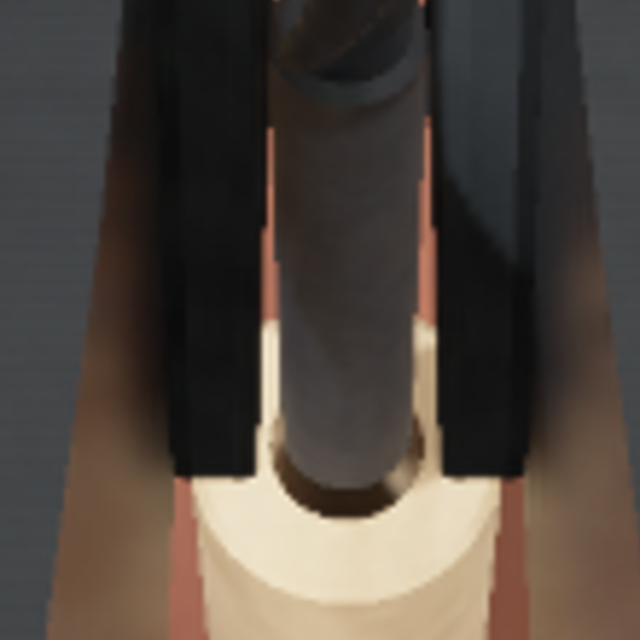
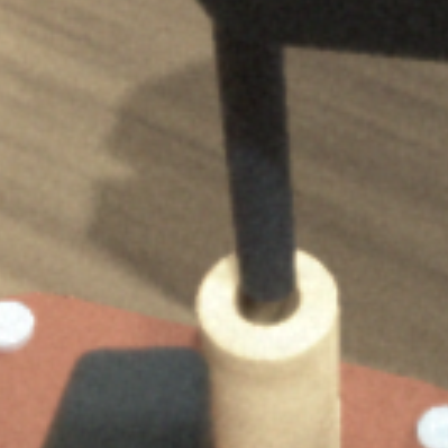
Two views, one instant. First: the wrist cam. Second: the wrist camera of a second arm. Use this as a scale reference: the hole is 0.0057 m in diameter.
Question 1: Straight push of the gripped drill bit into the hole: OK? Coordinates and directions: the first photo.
Yes. It's lined up and straight, so slide it straight in.
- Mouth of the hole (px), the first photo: (346, 445)
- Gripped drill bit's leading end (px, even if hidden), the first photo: (346, 431)
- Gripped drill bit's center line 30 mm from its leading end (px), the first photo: (347, 61)
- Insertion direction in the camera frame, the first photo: [0.00, 0.53, 0.85]
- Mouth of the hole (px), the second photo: (267, 298)
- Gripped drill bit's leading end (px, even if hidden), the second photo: (268, 282)
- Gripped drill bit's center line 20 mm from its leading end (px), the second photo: (254, 112)
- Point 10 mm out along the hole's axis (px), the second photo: (261, 220)
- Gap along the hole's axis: 2.1 mm
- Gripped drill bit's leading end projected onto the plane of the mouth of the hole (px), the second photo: (269, 298)
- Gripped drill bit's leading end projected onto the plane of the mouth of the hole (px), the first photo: (346, 451)
